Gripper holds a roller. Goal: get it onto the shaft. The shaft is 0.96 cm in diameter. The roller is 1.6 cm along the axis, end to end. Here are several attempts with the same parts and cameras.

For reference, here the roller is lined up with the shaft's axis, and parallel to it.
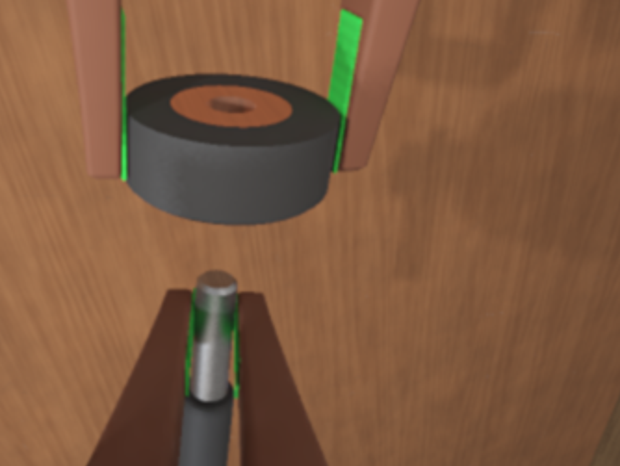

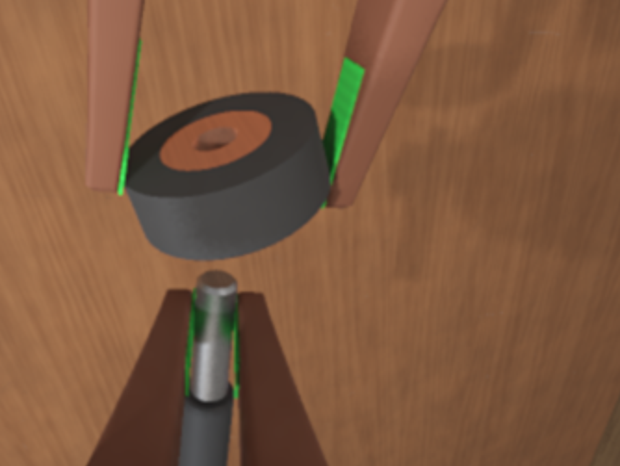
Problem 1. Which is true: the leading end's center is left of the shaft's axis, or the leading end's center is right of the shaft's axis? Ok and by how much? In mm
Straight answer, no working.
Right, 2.4 mm
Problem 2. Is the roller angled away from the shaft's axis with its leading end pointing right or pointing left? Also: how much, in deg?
Right, 19°
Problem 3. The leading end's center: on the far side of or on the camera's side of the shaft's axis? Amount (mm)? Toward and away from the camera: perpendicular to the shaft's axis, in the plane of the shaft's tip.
Far side, 3.9 mm
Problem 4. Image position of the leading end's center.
(234, 200)
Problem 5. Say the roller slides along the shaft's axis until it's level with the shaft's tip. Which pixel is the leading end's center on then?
(228, 270)
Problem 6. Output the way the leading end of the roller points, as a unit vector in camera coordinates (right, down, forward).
[0.29, 0.82, 0.49]
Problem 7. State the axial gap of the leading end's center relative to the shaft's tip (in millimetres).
18.7 mm

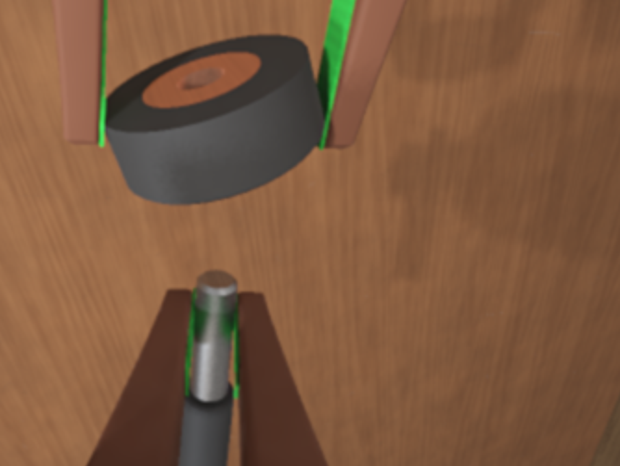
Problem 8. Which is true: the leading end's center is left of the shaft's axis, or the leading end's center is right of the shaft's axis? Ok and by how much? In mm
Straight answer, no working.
Left, 1.0 mm
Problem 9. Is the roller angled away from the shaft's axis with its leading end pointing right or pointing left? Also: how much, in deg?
Right, 20°
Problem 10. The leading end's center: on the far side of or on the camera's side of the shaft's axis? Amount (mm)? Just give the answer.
Far side, 0.9 mm
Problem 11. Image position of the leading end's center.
(222, 148)
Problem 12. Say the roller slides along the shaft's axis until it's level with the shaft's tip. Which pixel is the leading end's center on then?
(213, 276)
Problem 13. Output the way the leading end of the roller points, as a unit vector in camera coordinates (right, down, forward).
[0.30, 0.83, 0.47]
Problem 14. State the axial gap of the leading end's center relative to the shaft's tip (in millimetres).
32.3 mm

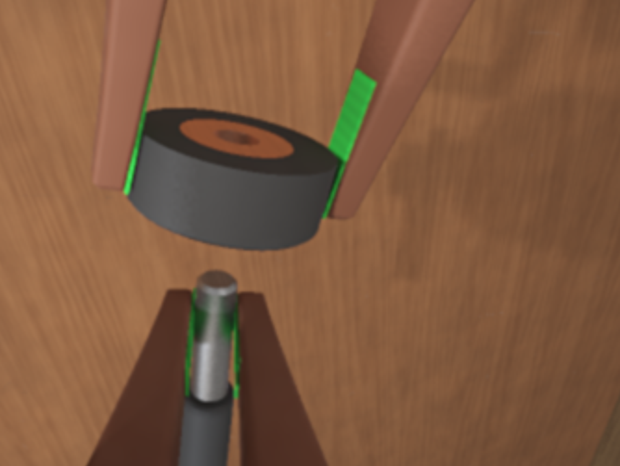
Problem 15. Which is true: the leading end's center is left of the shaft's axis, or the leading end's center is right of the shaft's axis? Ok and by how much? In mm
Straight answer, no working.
Left, 0.3 mm
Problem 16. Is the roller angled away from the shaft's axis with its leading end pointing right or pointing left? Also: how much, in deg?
Left, 7°
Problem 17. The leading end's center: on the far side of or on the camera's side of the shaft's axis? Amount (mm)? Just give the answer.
Far side, 1.3 mm
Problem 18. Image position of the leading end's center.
(221, 205)
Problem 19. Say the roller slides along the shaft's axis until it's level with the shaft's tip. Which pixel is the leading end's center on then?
(216, 275)
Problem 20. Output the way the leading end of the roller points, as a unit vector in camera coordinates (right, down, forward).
[-0.18, 0.92, 0.35]
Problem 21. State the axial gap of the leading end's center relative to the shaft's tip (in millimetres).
18.5 mm

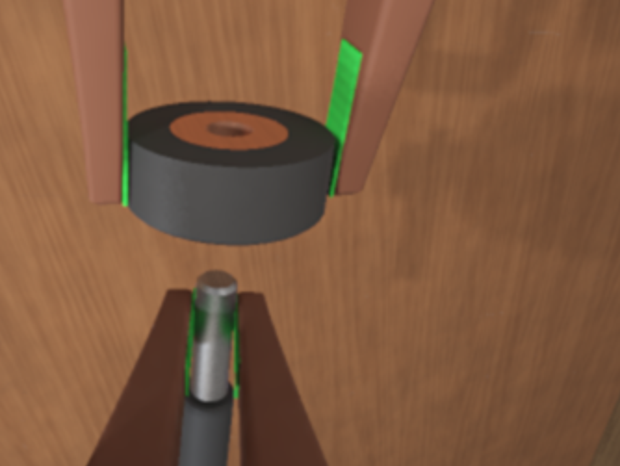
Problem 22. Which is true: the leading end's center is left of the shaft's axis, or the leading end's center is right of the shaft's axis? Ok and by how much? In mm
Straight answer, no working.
Right, 0.1 mm
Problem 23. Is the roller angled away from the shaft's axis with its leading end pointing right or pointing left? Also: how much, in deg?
Right, 1°
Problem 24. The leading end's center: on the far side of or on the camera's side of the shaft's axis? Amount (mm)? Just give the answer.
Far side, 0.1 mm
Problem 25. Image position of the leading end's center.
(224, 199)
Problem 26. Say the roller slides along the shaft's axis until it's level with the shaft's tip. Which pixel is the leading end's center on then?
(218, 278)
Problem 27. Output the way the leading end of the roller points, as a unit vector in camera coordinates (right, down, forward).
[-0.04, 0.92, 0.40]
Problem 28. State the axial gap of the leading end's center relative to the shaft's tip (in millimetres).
20.8 mm

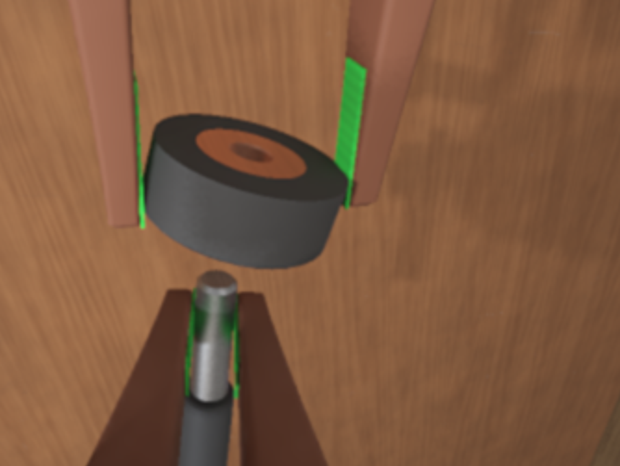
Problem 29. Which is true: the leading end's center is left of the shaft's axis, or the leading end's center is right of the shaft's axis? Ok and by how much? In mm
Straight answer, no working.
Right, 2.1 mm
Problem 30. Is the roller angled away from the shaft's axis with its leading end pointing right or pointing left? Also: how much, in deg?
Left, 11°
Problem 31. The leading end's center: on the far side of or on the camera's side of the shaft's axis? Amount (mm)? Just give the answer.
Far side, 3.0 mm
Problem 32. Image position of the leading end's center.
(231, 216)
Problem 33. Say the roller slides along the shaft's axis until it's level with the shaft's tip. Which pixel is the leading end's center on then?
(226, 272)
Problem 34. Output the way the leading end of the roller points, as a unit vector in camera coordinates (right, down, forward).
[-0.23, 0.88, 0.41]
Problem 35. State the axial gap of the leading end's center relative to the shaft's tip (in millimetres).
15.1 mm

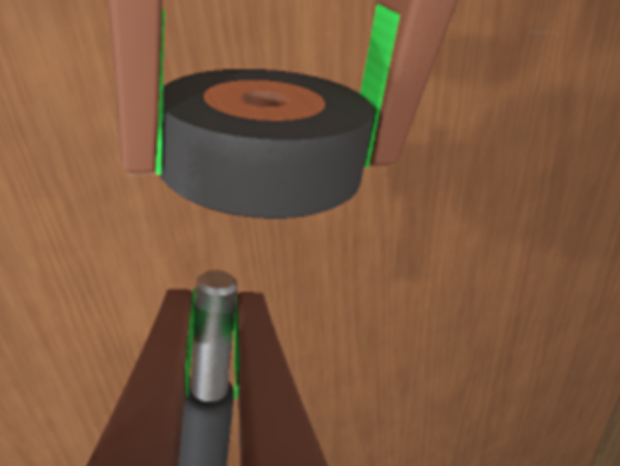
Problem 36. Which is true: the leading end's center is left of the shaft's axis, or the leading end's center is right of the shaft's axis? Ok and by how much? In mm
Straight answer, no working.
Right, 6.6 mm
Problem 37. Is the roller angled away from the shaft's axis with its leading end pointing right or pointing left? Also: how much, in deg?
Right, 1°
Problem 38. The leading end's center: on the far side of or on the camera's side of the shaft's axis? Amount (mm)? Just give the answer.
Far side, 1.8 mm
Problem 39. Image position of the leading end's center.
(257, 170)
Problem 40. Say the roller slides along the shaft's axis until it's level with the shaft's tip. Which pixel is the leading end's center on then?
(246, 277)
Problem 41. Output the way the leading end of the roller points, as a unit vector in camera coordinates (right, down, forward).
[-0.03, 0.89, 0.46]
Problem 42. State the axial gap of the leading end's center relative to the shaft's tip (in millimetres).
27.5 mm

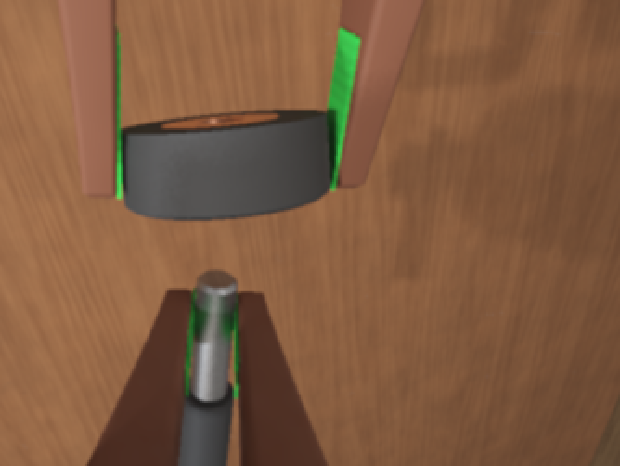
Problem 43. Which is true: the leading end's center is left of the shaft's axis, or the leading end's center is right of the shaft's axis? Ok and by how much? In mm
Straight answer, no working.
Right, 0.5 mm
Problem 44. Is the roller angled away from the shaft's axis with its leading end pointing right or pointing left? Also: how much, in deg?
Right, 9°
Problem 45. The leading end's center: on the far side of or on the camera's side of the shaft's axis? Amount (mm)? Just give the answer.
Camera's side, 2.4 mm
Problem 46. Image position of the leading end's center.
(226, 196)
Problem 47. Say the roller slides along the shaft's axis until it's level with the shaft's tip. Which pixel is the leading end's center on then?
(219, 285)
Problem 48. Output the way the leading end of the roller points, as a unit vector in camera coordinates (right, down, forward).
[0.09, 0.98, 0.18]
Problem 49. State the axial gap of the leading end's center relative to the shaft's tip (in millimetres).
22.9 mm
